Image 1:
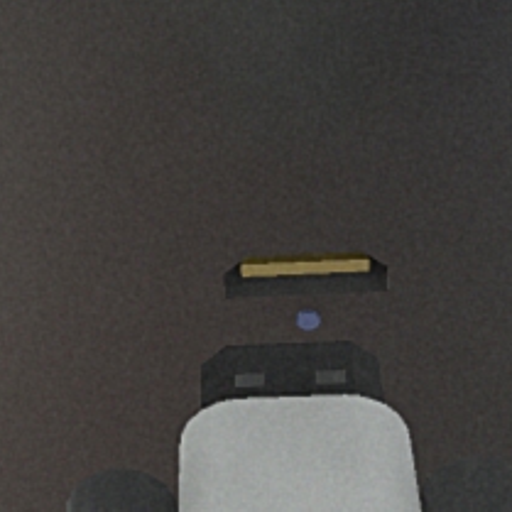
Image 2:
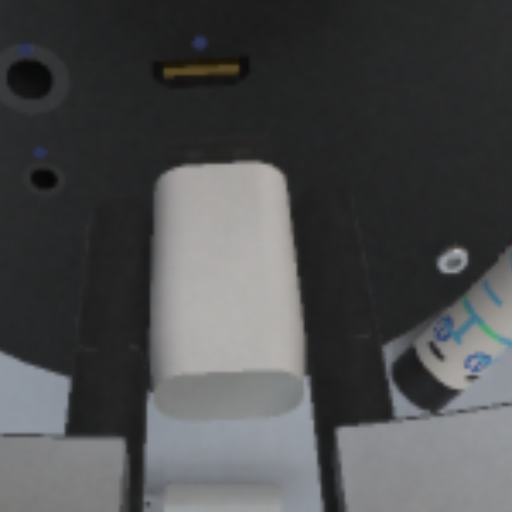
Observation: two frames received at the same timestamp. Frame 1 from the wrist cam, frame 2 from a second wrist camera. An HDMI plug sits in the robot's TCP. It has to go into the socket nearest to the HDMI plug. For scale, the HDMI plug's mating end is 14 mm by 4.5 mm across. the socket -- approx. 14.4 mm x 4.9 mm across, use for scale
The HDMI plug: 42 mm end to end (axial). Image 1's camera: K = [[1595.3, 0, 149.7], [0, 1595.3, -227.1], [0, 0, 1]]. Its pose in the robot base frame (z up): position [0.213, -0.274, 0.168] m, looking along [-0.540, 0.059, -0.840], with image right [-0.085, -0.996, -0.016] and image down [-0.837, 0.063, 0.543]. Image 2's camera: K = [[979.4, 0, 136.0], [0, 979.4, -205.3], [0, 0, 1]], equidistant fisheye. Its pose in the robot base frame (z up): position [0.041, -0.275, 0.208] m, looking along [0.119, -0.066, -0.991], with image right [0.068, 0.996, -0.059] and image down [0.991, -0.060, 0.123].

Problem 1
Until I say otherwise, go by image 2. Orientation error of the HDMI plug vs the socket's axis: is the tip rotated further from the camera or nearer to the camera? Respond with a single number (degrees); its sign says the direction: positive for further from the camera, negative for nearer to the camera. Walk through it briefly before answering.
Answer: If it were straight, the HDMI plug would be seen about 33° from end-on
It's seen about 41° from end-on
Its rear end leans 41 - 33 = 8° further from the camera, so its tip points nearer to the camera
Answer: -8

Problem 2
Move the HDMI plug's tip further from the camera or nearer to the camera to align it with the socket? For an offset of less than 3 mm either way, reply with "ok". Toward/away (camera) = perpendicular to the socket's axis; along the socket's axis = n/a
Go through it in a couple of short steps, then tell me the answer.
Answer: Image 2: tip at [218, 145], socket at [201, 73]
Image 1: tip at [289, 364], socket at [305, 274]
Let g be the gap along the axis, d the offset away from image 2's camera, and s the offset to the right in image 2
s ≈ 2.0 mm
In image 2 it looks 10.1 mm out along the axis: 0.48 g + 0.88 d - 0.01 s = 10.1
In image 1 it looks 6.7 mm out along the axis: 0.71 g - 0.71 d - 0.03 s = 6.7
Solving: g = 13.6 mm, d = 4.1 mm
Answer: Nearer

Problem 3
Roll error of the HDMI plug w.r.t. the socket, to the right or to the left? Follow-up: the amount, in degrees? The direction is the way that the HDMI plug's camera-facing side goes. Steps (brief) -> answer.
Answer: Across its tip, its midline runs from [166, 148] to [269, 142]
Matched to the socket, that would run from [166, 148] to [269, 142]
So it's rolled about 0°
Answer: 0°

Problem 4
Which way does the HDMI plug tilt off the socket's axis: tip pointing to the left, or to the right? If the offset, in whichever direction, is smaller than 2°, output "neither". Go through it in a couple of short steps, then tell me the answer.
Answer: Tip at [218, 145]
30 mm back along its center line: [225, 313]
If it were straight, that would be at [223, 289]
The difference has a component of 1.5 px to the right
At about 9.03 px/mm, that's 1.5 / 9.03 = 0.2 mm
Its rear end leans asin(0.2 / 30) = 0° that way
Answer: neither

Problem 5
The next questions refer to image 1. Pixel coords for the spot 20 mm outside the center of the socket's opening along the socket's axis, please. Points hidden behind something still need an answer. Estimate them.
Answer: [321, 466]

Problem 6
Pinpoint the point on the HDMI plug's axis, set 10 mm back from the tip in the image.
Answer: [295, 457]

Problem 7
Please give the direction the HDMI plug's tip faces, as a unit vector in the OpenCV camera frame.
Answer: [0.04, -0.34, 0.94]

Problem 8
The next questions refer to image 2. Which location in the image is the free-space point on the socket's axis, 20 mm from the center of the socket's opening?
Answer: [202, 146]

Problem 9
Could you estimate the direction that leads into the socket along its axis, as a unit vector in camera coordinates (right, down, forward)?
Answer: [0.05, -0.22, 0.97]

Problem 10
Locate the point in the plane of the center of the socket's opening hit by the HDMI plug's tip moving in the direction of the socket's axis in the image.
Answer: [216, 96]

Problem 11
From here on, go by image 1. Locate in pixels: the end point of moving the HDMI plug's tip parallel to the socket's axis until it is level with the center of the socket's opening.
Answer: [281, 240]

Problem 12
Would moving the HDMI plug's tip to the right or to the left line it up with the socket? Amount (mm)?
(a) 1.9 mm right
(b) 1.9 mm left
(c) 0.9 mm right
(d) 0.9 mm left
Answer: a

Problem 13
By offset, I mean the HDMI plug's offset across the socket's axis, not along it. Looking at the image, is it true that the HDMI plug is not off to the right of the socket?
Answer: Yes
